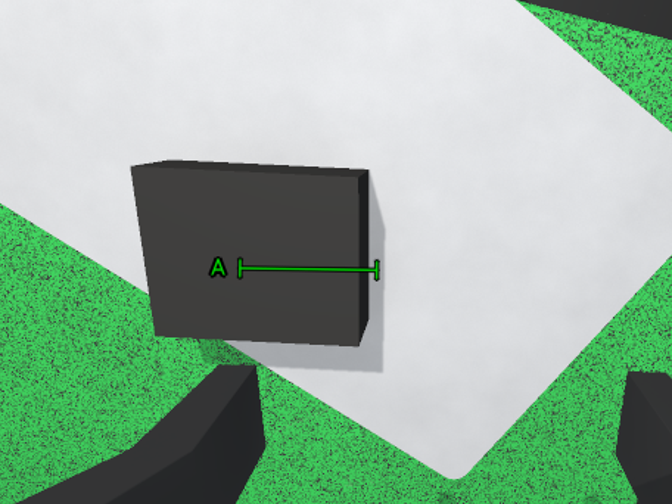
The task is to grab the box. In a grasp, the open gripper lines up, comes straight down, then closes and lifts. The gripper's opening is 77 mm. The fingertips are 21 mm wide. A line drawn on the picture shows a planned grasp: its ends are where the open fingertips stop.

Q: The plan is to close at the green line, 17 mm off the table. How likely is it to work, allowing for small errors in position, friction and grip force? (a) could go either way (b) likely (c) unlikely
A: c
